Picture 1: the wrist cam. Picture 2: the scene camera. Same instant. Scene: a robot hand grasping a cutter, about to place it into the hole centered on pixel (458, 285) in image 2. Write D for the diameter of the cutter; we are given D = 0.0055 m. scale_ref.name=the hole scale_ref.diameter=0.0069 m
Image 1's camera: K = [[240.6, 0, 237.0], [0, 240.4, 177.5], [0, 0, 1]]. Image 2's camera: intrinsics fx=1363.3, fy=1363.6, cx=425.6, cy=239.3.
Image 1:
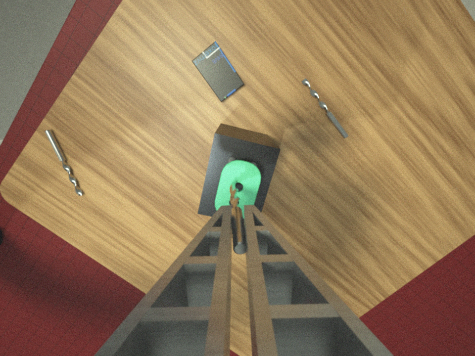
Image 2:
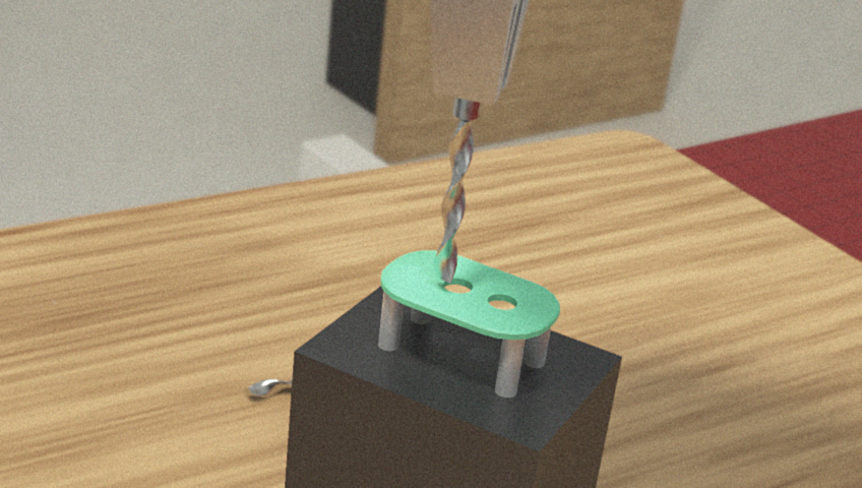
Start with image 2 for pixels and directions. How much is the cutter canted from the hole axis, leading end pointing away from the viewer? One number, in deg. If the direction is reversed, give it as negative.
-3
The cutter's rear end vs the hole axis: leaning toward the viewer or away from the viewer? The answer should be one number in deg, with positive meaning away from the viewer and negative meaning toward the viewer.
+3
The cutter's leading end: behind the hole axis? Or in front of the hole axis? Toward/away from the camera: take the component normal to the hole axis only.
in front
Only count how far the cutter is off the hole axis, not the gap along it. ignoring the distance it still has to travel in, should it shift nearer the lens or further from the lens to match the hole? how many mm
further from the lens, 2 mm
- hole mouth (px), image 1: (238, 187)
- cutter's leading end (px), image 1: (233, 184)
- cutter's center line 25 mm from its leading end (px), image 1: (235, 199)
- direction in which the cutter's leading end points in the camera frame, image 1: [-0.05, -0.31, 0.95]
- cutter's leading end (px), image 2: (443, 277)
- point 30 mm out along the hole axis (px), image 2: (473, 168)
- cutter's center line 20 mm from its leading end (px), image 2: (454, 197)
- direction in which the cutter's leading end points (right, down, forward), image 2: [-0.12, 0.90, 0.42]
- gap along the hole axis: 3 mm
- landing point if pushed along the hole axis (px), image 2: (442, 288)
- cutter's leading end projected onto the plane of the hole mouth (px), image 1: (233, 182)
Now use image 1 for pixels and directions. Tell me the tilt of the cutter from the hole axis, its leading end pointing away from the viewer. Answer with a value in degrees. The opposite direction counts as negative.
0
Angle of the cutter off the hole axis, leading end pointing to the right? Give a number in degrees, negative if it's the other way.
-3
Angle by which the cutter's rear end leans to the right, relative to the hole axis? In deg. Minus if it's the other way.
+3
